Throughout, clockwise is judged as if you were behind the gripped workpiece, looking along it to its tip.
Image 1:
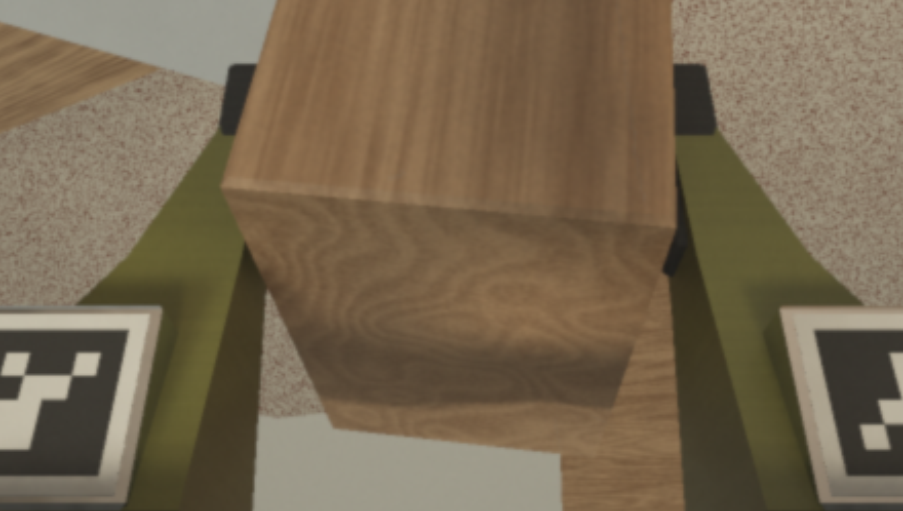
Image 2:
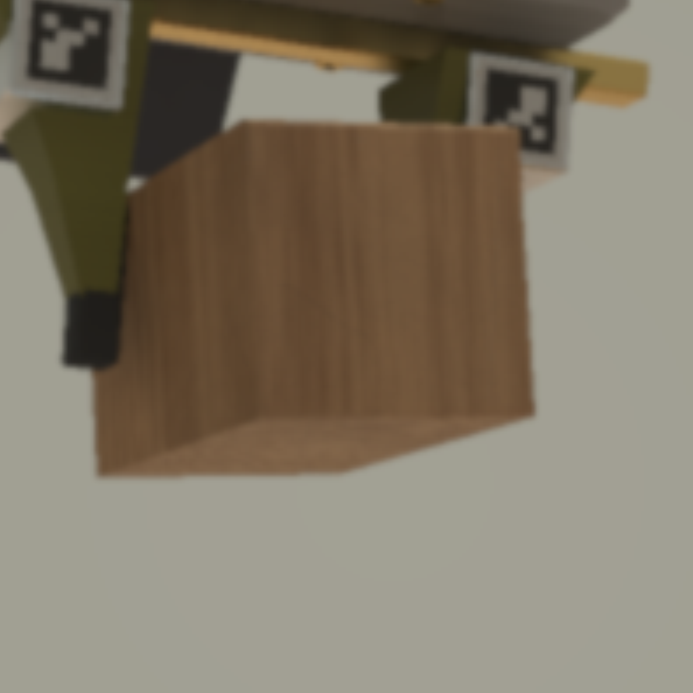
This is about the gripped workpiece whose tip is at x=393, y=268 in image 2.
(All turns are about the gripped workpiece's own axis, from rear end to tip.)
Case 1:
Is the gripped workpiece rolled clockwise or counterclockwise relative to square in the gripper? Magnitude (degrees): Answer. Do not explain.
6.6 deg clockwise
